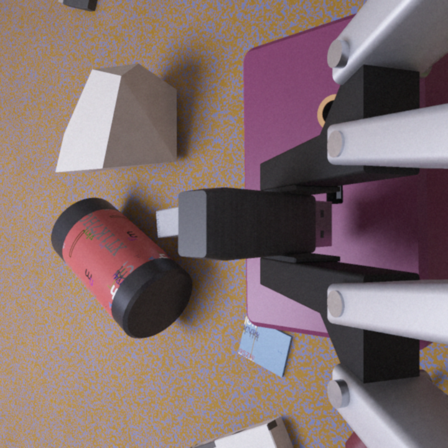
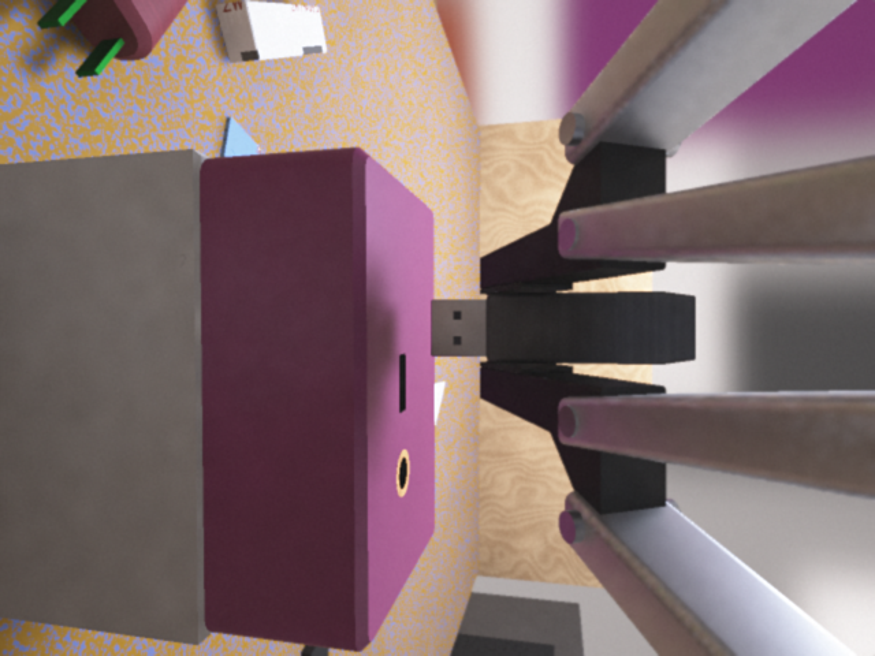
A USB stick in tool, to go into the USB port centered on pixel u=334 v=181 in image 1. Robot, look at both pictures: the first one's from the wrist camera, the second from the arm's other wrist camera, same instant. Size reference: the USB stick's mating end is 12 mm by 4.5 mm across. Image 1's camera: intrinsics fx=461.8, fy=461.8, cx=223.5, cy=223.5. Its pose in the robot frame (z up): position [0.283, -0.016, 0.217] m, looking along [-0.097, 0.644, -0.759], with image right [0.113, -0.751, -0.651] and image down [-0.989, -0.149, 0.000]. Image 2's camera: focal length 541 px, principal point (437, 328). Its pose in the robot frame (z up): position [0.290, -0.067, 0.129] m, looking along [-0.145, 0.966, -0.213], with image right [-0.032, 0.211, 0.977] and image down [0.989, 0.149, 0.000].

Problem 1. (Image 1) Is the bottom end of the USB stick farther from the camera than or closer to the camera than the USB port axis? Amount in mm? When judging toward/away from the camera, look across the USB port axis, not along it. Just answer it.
2 mm closer
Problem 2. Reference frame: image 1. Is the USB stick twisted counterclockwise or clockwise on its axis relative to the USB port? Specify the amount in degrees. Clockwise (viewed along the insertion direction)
1.0° clockwise
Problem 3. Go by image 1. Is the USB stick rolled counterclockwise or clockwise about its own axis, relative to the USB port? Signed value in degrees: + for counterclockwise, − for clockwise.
-1.0
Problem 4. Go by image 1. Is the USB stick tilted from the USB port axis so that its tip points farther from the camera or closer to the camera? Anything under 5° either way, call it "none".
none
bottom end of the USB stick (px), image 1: (324, 223)
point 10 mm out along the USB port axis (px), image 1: (316, 179)
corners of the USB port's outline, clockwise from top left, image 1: (325, 160), (342, 158), (343, 203), (326, 204)
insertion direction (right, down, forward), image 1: [0.65, 0.00, 0.76]
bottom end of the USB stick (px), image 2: (433, 328)
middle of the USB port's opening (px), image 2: (402, 382)
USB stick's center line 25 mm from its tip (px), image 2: (552, 328)
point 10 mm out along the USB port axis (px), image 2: (447, 383)
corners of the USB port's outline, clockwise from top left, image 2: (399, 354), (405, 353), (406, 409), (399, 414)
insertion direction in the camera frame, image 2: [-0.98, 0.00, 0.21]
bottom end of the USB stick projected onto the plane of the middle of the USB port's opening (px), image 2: (401, 328)
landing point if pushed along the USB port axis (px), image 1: (336, 223)
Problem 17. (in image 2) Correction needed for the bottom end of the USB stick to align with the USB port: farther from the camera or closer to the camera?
farther
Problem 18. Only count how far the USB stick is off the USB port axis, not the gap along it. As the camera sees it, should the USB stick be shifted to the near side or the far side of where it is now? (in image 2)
the far side
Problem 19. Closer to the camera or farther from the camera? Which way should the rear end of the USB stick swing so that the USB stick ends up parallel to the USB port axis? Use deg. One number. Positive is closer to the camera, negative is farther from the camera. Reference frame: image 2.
0.0
